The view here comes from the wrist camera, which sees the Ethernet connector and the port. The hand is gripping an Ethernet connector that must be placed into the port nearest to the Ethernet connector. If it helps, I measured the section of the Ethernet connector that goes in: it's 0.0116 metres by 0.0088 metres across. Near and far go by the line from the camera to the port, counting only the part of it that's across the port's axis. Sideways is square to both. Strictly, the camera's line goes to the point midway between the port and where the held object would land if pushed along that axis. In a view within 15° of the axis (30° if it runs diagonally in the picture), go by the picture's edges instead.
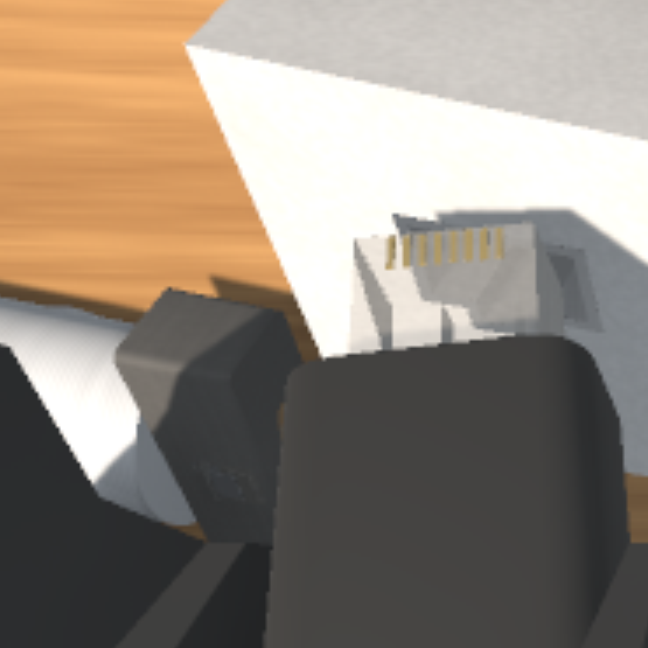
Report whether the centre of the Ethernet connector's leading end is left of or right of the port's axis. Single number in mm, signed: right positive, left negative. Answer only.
-2.6
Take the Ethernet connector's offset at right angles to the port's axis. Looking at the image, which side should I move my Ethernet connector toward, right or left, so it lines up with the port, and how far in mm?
Right, 2.6 mm
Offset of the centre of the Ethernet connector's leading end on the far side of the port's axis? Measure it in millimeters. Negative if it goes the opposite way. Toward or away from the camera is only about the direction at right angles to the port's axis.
-6.1
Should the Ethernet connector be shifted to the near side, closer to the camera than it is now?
No
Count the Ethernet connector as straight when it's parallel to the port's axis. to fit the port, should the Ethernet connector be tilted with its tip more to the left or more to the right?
right
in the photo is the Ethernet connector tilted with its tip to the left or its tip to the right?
left
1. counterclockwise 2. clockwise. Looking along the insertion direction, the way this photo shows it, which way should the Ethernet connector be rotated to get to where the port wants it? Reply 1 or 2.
2
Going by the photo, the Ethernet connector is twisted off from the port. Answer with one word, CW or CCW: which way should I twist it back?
CW
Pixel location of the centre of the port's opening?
(502, 275)
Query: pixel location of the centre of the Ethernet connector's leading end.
(462, 263)
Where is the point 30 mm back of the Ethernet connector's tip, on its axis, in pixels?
(463, 562)
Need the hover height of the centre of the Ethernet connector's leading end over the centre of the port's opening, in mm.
6.3 mm
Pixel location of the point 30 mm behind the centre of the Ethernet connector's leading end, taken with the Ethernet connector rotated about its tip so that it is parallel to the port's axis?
(270, 560)
